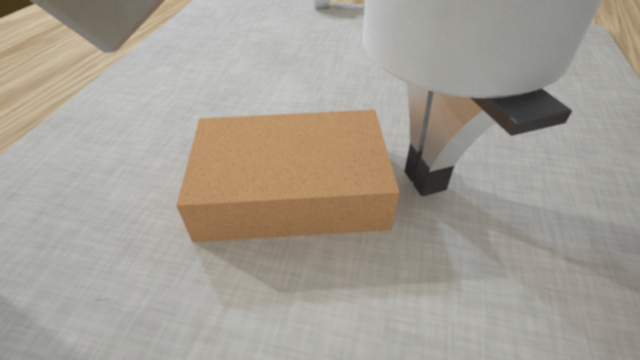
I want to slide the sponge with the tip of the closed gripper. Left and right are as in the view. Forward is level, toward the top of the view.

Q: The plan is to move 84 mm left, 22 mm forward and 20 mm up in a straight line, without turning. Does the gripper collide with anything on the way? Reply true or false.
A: true
